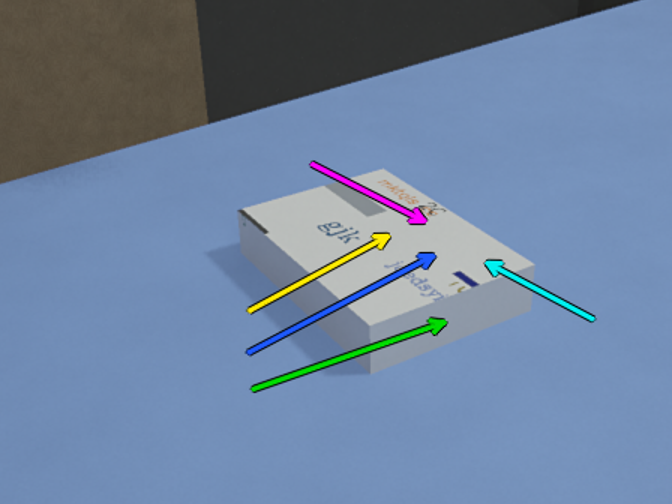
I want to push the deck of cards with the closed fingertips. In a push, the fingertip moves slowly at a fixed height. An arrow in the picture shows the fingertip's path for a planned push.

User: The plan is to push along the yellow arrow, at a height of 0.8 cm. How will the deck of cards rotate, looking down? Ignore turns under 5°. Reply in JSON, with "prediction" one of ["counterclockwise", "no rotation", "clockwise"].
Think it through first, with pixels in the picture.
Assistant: The push goes from (249, 310) to (387, 236).
In the picture, it goes mostly right.
The center of mass is at (377, 258).
The push's line passes above the center of mass.
Pushing right, above the center of mass, turns it clockwise.
Answer: {"prediction": "clockwise"}
